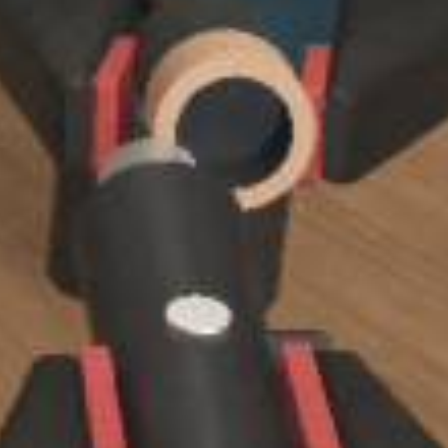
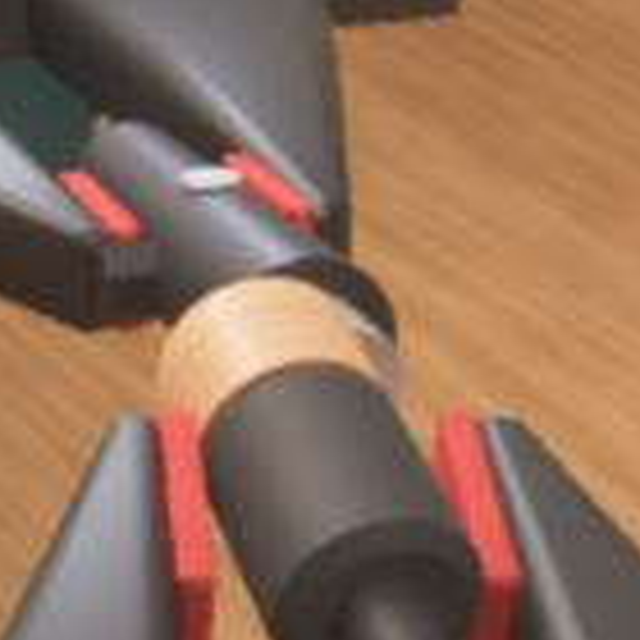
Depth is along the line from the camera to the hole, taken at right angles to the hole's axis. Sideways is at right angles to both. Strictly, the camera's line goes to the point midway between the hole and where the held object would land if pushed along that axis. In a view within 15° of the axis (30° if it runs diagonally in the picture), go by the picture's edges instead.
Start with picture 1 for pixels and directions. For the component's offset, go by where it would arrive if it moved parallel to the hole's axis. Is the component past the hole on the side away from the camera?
Yes

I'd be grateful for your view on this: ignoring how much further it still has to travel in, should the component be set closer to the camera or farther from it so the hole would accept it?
closer

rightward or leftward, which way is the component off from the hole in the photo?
leftward

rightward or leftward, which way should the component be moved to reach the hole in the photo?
rightward

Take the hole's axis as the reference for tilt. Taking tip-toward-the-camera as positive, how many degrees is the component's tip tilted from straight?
15 degrees

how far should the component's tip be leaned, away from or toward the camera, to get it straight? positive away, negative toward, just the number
+15°

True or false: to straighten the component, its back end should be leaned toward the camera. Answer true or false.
true
